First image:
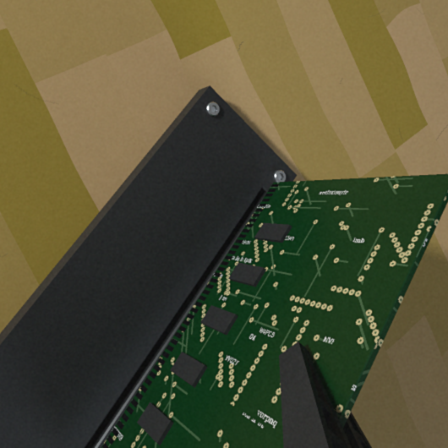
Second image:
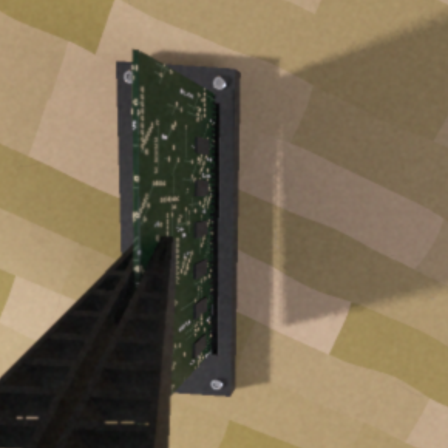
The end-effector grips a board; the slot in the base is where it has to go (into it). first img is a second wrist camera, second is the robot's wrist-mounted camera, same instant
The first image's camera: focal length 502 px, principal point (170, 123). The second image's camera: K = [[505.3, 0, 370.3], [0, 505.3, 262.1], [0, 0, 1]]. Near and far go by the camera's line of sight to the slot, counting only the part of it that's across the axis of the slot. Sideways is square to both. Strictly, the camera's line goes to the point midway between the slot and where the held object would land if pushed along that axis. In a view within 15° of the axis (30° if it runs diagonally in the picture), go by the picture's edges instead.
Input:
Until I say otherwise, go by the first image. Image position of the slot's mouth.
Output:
(177, 319)
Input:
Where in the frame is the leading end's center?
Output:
(190, 314)
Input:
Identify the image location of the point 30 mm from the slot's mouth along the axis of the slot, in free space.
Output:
(230, 348)
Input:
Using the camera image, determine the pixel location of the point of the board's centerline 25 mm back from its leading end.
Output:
(239, 335)
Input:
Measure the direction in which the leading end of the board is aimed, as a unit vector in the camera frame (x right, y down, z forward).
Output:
[-0.44, 0.13, 0.89]
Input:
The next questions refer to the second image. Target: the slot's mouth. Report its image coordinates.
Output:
(215, 234)
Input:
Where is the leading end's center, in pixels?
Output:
(211, 228)
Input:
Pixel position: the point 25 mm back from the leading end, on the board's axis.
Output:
(188, 235)
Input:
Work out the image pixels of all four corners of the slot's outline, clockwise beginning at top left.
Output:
(213, 107), (219, 107), (217, 350), (211, 350)
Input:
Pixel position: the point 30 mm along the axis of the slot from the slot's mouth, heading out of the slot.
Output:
(186, 246)
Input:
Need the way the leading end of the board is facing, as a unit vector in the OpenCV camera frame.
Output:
[-0.01, -0.16, 0.99]
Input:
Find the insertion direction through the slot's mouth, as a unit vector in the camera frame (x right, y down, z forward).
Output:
[0.01, -0.19, 0.98]
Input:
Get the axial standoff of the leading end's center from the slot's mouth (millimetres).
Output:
4.7
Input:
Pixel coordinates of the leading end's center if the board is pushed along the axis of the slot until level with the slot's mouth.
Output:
(215, 226)
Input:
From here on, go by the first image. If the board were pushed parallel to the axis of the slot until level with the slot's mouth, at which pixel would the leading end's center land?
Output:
(183, 310)
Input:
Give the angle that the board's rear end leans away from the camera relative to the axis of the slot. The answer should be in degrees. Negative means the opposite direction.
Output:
1
